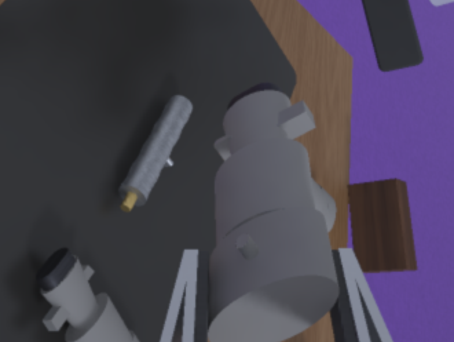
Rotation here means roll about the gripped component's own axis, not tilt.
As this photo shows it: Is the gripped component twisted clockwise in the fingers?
no
